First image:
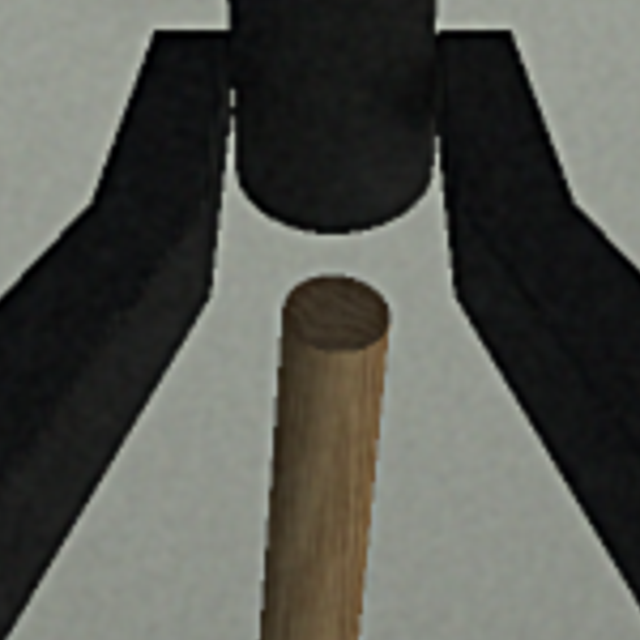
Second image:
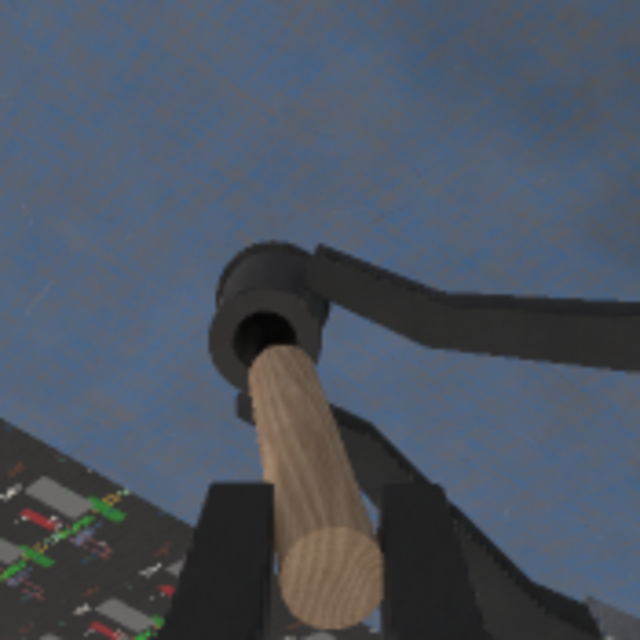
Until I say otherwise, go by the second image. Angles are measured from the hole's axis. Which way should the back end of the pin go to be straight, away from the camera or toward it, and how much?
Away from the camera, 3.2 degrees.

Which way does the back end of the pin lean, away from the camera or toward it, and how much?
Toward the camera, 3.2 degrees.

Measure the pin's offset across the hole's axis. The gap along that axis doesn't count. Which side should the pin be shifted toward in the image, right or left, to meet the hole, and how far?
Left, 3.8 mm

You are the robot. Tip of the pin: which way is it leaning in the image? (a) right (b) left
b

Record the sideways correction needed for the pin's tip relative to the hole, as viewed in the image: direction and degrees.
Right, 5.5°

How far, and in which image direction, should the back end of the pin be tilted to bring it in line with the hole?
5.5° to the left

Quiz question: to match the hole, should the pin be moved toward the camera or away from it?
Toward it

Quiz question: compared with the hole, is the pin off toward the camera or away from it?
Away from it
